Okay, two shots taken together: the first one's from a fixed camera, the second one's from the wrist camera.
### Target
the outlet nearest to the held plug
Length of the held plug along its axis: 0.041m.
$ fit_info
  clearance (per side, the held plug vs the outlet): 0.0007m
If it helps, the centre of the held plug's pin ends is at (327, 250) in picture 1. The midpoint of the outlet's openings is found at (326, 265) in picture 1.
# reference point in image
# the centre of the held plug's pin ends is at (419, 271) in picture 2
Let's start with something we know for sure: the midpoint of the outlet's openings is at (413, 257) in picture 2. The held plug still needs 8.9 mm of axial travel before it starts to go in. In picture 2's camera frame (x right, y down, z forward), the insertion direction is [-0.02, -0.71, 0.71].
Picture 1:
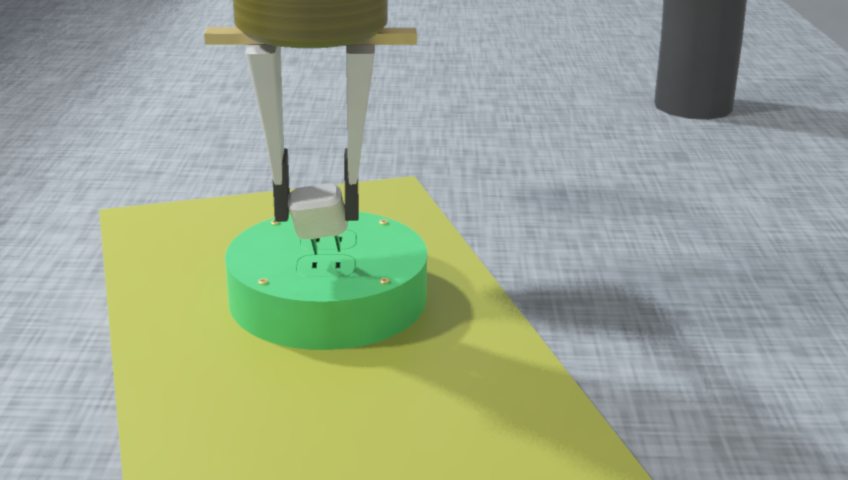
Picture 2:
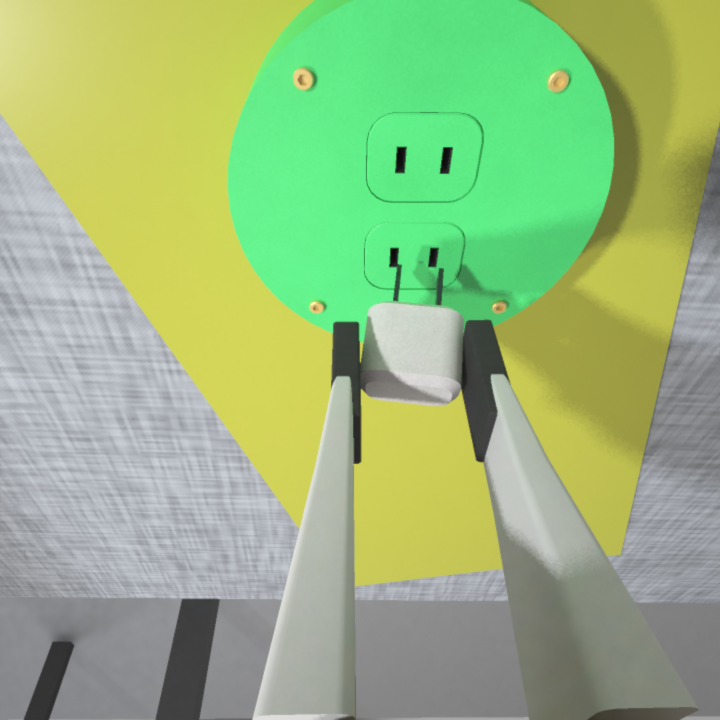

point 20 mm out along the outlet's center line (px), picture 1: (325, 232)
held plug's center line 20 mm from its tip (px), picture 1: (321, 223)
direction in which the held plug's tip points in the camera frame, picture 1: [0.11, 0.70, 0.70]
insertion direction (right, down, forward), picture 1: [-0.02, 0.90, 0.44]
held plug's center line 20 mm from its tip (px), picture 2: (414, 327)
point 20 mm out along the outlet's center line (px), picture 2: (419, 296)
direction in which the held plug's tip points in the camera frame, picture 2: [0.13, -0.88, 0.45]
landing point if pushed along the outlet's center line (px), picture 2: (417, 255)
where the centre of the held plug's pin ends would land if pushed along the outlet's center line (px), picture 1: (328, 264)
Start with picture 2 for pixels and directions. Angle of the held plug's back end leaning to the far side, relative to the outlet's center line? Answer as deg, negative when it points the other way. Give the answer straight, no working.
16
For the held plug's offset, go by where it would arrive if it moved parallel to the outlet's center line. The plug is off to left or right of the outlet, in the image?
Right
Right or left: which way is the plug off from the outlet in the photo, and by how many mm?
Right, 1 mm
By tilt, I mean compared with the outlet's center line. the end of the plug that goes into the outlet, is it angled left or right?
right
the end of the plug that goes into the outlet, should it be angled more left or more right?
left
